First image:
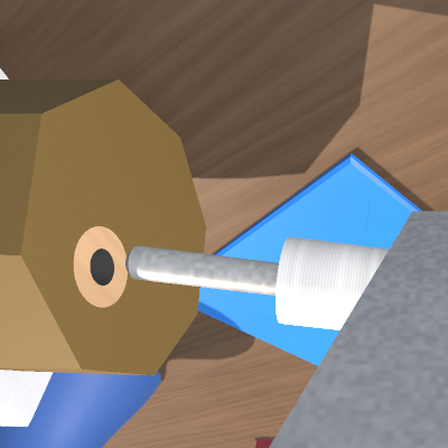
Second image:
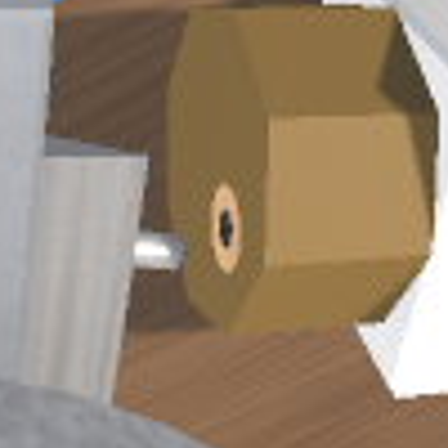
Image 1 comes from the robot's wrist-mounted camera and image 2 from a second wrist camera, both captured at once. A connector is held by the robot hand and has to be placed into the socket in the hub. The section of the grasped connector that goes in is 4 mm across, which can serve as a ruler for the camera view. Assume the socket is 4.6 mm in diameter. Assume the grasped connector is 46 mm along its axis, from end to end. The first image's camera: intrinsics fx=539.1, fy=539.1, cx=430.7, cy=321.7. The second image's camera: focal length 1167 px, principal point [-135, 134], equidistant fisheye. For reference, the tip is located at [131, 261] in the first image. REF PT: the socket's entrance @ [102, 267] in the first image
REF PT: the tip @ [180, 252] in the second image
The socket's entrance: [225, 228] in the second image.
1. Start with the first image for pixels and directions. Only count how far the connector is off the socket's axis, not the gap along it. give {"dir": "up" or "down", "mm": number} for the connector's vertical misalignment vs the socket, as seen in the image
{"dir": "up", "mm": 0.7}

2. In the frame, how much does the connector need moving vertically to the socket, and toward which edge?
0.7 mm, toward the bottom edge

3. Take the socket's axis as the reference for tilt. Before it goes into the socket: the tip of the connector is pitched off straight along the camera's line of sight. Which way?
Toward the lens

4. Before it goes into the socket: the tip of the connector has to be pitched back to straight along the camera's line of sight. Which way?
Away from the lens

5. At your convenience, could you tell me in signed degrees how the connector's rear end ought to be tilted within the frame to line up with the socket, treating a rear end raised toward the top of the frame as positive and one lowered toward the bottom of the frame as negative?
+6°

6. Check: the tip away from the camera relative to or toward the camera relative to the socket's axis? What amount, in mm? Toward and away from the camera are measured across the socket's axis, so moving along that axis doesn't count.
Toward, 2.5 mm

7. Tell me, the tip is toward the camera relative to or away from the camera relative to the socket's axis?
Toward
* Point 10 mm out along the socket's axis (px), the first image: [180, 268]
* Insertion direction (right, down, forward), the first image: [-1.00, -0.03, 0.06]
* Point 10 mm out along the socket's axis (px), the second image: [141, 232]
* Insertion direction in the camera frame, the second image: [1.00, -0.03, 0.02]
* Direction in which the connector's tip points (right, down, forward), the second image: [0.99, 0.12, 0.11]
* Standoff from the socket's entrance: 5.3 mm
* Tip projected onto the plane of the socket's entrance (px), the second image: [224, 250]
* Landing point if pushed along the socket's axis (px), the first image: [88, 260]

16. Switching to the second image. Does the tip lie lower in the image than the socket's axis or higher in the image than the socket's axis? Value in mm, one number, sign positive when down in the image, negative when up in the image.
+2.5

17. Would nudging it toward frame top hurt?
No
